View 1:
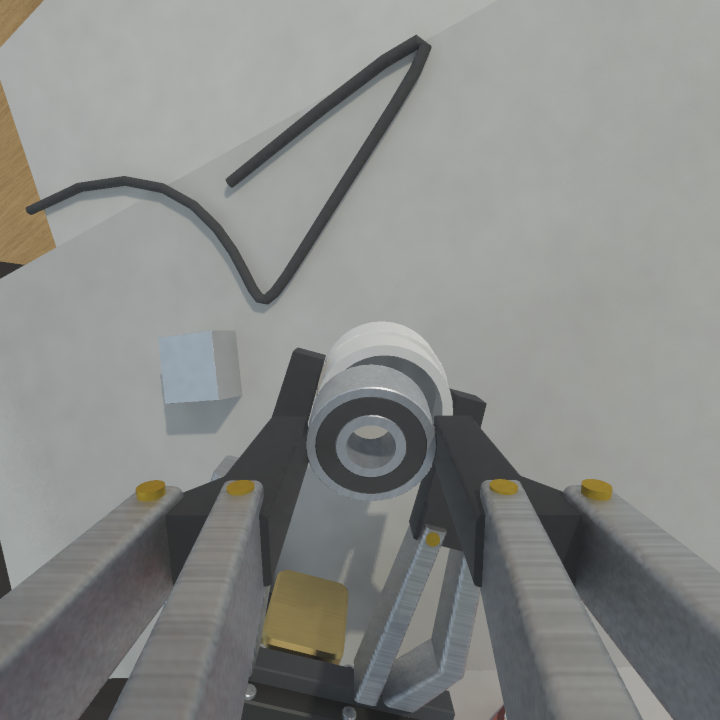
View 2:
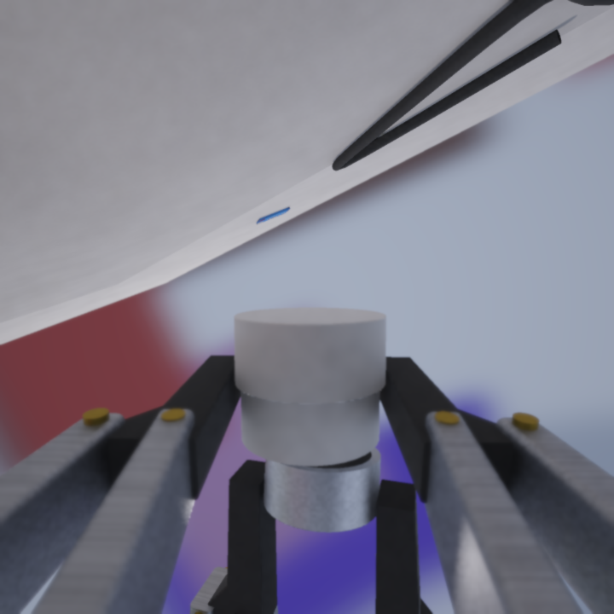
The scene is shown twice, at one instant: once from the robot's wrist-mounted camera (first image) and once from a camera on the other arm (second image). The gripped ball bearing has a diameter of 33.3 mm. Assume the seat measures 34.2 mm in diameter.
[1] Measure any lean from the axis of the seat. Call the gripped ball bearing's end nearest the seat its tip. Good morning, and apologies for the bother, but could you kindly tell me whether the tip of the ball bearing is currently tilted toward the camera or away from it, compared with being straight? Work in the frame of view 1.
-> Toward
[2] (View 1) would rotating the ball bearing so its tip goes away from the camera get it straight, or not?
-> yes
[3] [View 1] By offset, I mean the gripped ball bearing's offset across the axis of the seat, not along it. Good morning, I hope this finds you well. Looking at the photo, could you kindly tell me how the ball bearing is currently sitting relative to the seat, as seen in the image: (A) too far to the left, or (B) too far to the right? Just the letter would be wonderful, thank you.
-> A
